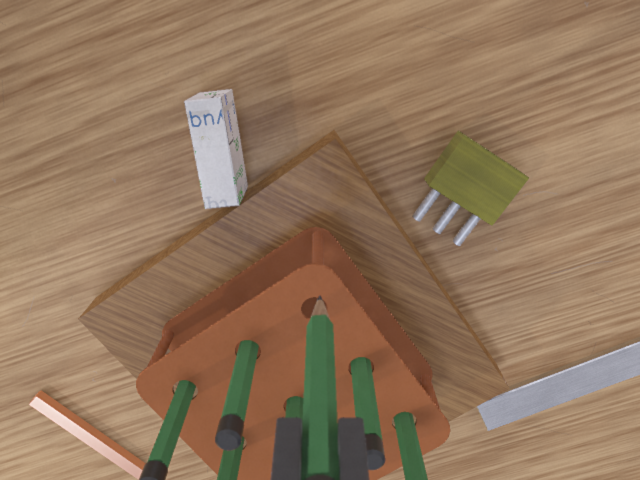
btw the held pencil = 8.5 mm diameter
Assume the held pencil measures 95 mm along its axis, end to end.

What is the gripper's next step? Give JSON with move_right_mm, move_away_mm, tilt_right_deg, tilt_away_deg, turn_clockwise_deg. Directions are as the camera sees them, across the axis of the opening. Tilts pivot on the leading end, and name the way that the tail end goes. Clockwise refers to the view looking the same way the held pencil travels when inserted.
{"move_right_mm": -2.0, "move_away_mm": 16.5, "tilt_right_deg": 0, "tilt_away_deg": -1, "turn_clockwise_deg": 0}
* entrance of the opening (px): (314, 309)
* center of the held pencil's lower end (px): (319, 296)
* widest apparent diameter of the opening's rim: 27 px
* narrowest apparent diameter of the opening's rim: 24 px
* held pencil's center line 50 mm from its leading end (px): (319, 383)
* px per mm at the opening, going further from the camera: 2.3
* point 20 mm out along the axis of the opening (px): (313, 335)
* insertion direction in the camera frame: [0.00, -0.36, 0.93]
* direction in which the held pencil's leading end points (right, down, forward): [0.00, -0.37, 0.93]
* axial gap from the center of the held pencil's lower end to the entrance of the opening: 21.6 mm
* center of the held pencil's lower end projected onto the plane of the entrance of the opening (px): (319, 271)
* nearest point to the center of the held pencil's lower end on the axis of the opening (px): (313, 337)
